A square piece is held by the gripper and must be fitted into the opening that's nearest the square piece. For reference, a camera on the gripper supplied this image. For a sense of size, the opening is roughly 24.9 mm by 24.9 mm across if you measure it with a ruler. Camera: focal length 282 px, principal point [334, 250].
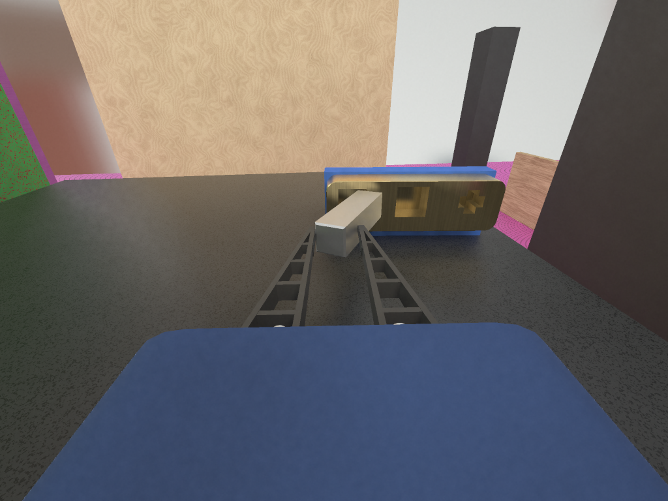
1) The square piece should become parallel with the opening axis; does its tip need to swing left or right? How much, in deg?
Left, 24 degrees
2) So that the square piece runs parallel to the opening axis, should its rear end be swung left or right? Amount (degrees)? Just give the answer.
Right, 24 degrees
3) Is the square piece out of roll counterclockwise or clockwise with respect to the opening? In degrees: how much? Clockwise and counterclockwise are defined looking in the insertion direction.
Counterclockwise, 1 degree
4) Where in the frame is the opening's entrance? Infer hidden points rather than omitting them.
[352, 202]
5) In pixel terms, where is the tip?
[370, 203]
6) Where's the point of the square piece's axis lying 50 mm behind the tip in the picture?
[348, 223]
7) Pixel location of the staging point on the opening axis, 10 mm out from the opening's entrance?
[352, 206]
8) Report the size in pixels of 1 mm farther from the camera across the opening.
1.1
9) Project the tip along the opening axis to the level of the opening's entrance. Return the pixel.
[369, 201]
